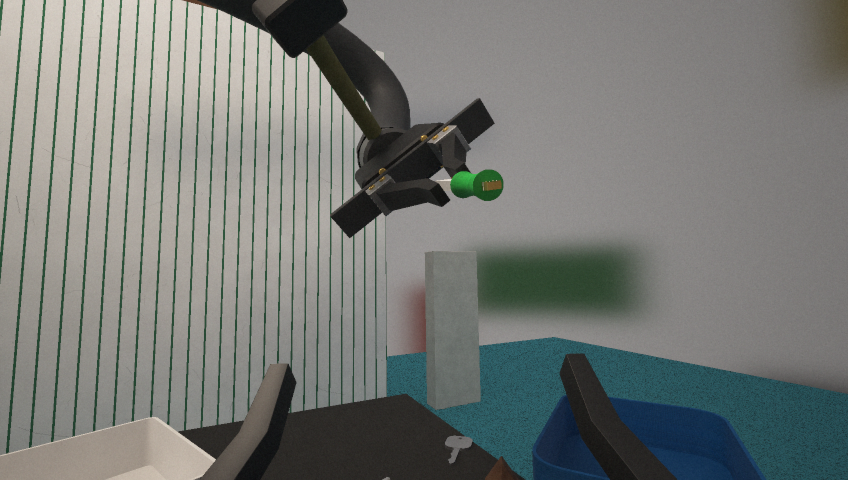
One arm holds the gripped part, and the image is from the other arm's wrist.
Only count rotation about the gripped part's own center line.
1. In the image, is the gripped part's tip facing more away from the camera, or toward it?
toward

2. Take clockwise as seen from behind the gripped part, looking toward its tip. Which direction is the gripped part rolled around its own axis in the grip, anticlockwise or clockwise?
anticlockwise

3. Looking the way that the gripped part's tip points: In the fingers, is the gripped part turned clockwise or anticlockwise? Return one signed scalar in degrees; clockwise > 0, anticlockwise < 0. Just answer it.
-31
